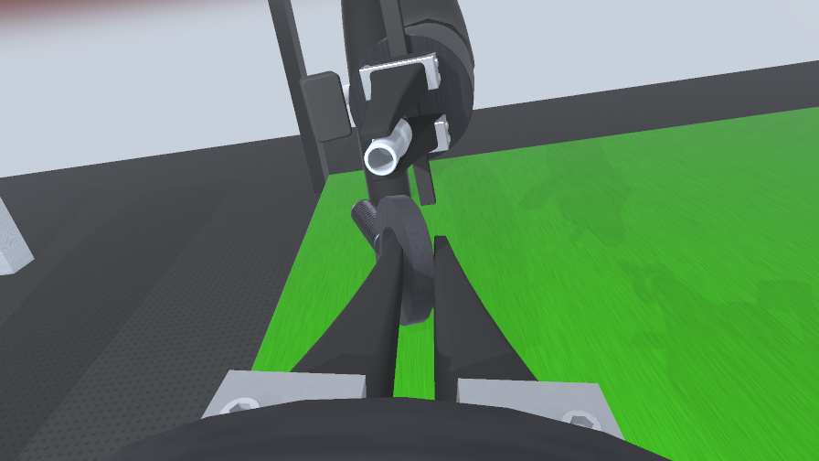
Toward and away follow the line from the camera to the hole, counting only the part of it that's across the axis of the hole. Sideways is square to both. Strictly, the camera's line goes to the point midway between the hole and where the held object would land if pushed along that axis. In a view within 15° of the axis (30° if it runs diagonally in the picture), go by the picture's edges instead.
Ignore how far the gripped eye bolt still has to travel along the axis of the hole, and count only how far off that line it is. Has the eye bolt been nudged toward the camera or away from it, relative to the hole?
Away from it

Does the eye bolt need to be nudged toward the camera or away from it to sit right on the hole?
Toward it

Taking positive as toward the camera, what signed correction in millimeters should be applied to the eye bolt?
+8.6 mm

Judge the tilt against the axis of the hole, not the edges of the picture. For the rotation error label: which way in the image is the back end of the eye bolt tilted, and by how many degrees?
Right, 21°

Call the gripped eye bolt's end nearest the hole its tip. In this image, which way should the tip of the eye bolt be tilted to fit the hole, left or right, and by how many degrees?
Right, 21 degrees

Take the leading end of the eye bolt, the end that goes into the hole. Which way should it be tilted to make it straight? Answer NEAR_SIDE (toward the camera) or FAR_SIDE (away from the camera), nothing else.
NEAR_SIDE
